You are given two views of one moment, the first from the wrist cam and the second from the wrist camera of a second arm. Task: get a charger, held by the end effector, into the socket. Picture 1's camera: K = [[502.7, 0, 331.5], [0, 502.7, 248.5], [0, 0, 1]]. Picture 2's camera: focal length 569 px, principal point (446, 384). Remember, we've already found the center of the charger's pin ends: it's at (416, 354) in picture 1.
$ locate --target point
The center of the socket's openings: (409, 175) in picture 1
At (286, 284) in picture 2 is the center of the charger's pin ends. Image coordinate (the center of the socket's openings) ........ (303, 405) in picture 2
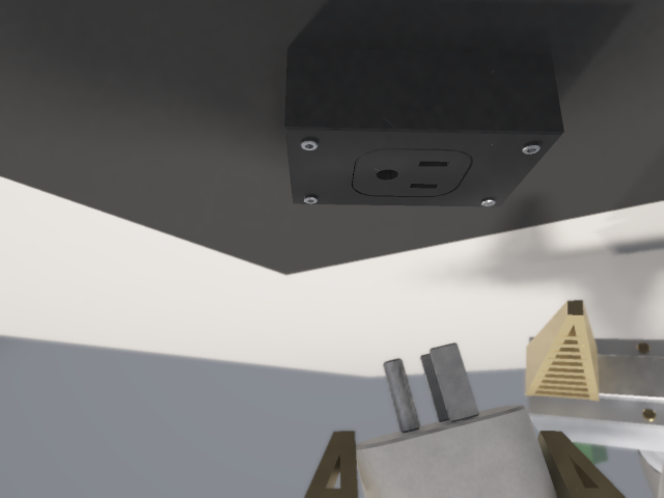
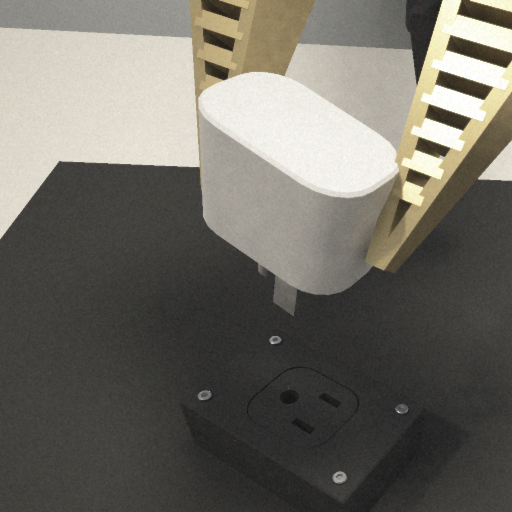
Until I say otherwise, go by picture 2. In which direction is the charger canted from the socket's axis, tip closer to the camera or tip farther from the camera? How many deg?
Farther, 9°
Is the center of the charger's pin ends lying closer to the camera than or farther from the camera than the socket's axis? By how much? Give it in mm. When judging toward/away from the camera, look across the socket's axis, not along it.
Farther, 0.4 mm
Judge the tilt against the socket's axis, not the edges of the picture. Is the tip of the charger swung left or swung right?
It's swung left.
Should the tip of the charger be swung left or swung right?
It should be swung right.
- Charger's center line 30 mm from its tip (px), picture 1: (455, 491)
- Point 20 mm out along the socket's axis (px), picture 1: (412, 246)
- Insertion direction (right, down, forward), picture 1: [0.00, -0.95, 0.32]
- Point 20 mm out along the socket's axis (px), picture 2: (297, 359)
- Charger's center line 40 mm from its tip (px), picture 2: (301, 143)
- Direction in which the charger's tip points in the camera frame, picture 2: [-0.30, 0.56, 0.77]
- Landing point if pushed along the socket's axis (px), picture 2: (302, 404)
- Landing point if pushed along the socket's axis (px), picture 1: (407, 175)
